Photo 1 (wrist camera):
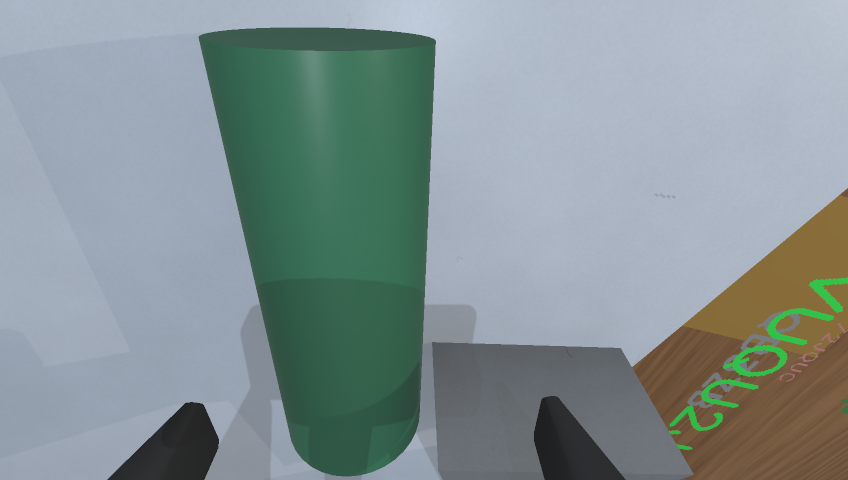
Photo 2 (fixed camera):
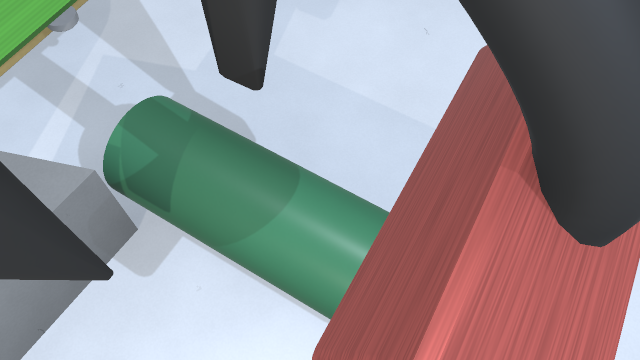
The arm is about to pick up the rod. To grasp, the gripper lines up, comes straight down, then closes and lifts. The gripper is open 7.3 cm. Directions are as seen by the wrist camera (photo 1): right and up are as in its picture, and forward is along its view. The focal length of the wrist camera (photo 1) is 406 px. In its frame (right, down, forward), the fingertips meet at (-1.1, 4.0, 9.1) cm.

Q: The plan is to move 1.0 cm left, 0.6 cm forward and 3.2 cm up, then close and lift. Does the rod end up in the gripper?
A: Yes

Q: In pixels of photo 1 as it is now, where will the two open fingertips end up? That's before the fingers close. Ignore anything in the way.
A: (182, 277) and (489, 274)

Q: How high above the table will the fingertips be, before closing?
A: 2.0 cm
